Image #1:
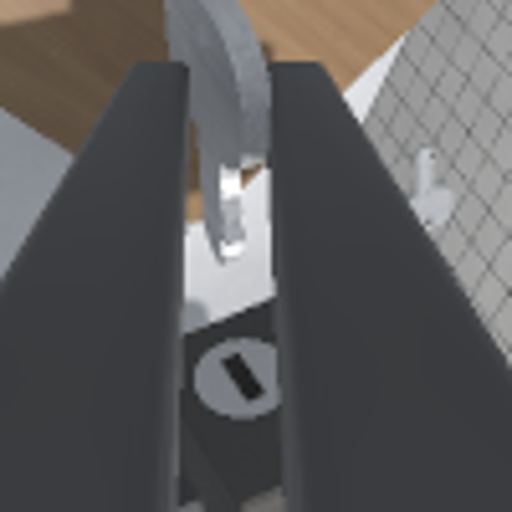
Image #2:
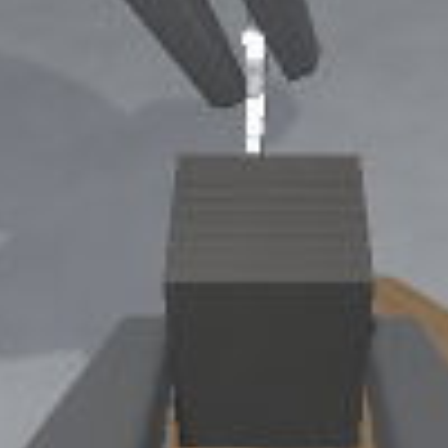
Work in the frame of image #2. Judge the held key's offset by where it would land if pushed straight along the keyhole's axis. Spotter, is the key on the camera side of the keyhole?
No
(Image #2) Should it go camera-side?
Yes.
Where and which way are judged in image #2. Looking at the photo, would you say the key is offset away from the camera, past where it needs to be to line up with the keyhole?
Yes
